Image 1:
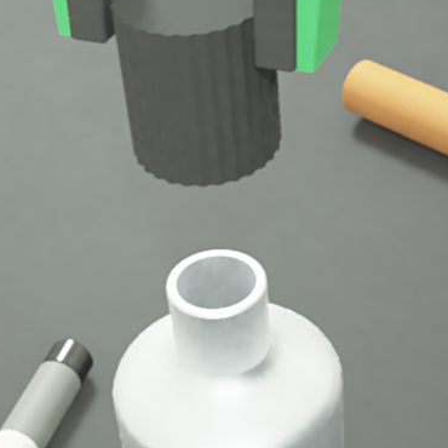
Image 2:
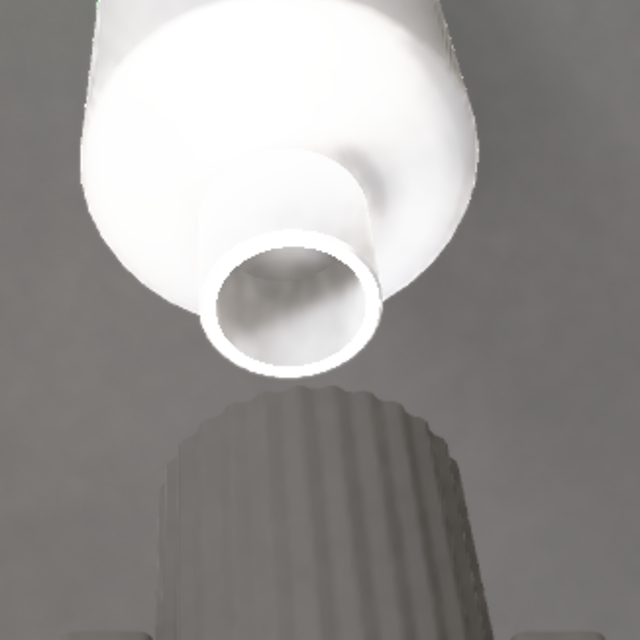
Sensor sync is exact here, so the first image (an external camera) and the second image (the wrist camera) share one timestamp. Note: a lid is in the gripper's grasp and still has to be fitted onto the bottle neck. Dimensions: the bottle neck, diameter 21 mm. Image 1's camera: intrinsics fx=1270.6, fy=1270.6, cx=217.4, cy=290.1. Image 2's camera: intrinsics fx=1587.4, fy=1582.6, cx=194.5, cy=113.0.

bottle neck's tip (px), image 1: [216, 281]
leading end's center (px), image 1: [207, 141]
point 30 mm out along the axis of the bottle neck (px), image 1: [203, 166]
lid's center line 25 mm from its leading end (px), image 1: [194, 27]
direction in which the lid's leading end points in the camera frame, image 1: [0.08, 0.74, 0.67]
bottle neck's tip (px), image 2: [291, 308]
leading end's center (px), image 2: [310, 502]
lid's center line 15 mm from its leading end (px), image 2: [321, 626]
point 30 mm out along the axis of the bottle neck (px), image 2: [307, 495]
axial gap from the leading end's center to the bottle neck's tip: 33.9 mm
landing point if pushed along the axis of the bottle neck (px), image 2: [291, 287]
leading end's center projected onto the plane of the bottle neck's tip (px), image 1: [221, 272]
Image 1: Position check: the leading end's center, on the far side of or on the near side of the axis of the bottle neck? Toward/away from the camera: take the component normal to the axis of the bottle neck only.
far side
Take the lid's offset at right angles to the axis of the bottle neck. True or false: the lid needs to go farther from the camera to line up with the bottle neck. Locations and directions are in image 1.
False
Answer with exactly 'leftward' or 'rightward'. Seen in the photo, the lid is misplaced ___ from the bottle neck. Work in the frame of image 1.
rightward
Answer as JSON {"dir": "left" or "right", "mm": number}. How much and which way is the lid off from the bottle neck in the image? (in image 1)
{"dir": "right", "mm": 1.3}
